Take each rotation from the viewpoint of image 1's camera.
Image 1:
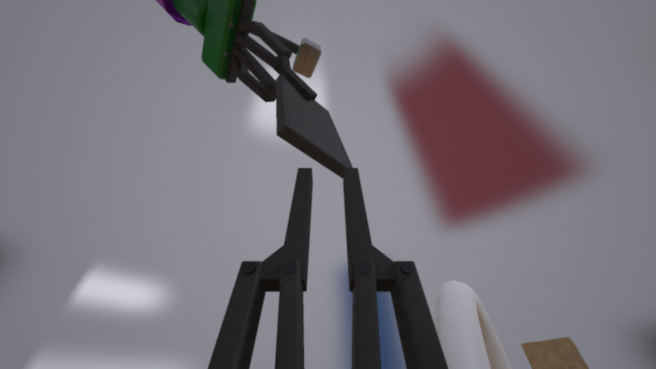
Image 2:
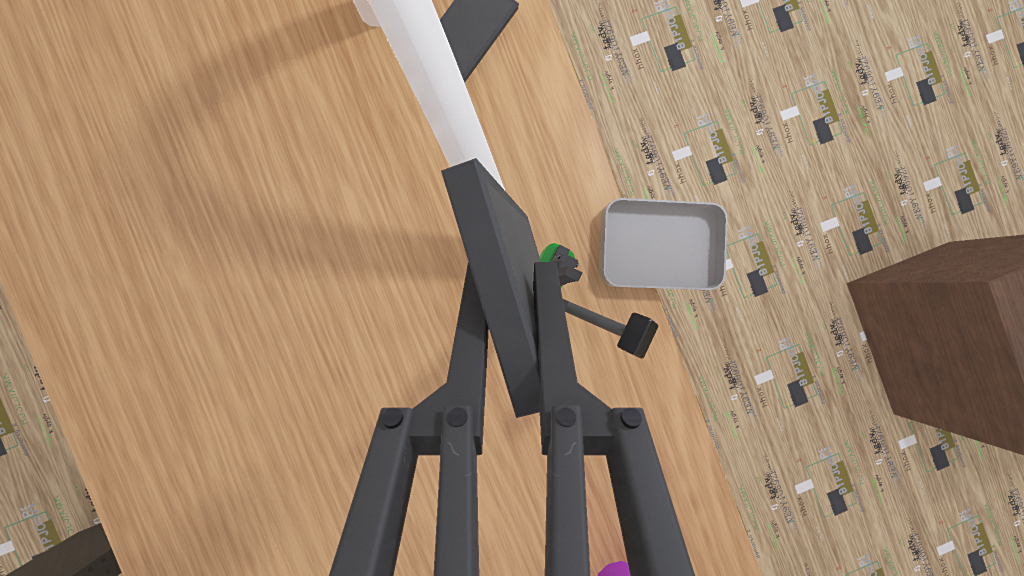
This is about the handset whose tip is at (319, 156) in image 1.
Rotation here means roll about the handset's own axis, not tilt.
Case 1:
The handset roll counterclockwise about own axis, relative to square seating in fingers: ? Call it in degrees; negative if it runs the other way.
-17
